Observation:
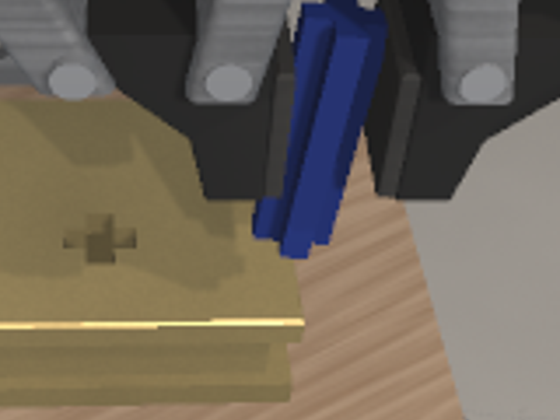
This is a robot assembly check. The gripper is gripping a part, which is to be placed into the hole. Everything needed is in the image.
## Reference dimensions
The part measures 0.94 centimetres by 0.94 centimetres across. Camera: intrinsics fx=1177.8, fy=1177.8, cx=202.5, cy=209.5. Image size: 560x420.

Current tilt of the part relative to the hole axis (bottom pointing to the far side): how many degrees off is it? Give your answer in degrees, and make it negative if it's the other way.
-5
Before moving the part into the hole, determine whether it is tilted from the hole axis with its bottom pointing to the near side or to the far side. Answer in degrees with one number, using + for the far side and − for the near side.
-5
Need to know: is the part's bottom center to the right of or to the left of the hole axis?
Right
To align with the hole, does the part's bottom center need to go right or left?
Left
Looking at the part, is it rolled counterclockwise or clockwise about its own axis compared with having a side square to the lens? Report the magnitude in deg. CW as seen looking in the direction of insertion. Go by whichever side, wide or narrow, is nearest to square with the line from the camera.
Counterclockwise, 15°
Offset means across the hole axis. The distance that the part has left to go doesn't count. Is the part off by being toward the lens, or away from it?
Toward the lens, 6.0 mm.
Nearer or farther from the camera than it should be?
nearer
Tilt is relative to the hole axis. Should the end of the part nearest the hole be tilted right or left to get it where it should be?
right
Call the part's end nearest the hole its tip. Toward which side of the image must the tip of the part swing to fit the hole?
Right
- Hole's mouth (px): x=100, y=238
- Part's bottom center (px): x=289, y=232
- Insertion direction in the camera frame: [-0.07, 0.71, 0.70]
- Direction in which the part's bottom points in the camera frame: [-0.15, 0.76, 0.63]
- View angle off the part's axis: 51°
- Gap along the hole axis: 10.2 mm
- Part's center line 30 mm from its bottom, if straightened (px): x=323, y=35
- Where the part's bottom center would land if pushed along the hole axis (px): x=280, y=287
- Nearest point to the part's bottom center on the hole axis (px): x=100, y=182
